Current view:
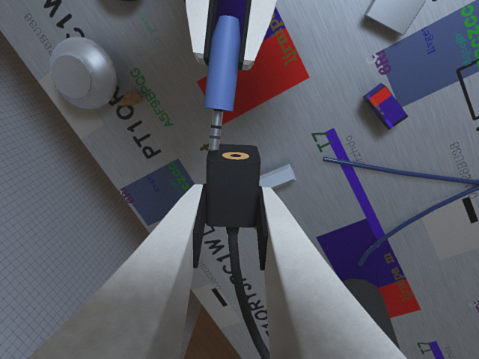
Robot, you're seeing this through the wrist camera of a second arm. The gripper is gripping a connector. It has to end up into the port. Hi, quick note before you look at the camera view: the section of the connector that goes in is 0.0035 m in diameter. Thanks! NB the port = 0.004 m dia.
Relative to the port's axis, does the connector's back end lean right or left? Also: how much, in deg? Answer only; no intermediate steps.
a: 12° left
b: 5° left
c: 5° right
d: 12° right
c
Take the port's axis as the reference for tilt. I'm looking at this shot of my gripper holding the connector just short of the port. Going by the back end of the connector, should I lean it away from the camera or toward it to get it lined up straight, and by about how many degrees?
Toward the camera, 11°
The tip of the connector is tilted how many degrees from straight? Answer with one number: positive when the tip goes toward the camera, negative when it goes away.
+11°
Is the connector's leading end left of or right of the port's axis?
left
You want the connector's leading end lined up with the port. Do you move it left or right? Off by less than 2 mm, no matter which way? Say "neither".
right
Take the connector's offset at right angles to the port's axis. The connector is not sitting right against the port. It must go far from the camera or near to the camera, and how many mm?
Far from the camera, by 3.9 mm.
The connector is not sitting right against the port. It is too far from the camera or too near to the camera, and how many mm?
Too near to the camera, by 3.9 mm.
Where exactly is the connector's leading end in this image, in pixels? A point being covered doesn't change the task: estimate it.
(213, 150)
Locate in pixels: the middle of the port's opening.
(235, 155)
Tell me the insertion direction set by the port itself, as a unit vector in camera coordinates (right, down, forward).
[-0.05, 0.94, 0.34]
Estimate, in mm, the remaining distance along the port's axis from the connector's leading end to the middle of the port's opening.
2.5 mm
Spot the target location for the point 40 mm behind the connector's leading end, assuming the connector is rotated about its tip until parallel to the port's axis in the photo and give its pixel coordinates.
(216, 22)
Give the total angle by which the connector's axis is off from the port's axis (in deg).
12°
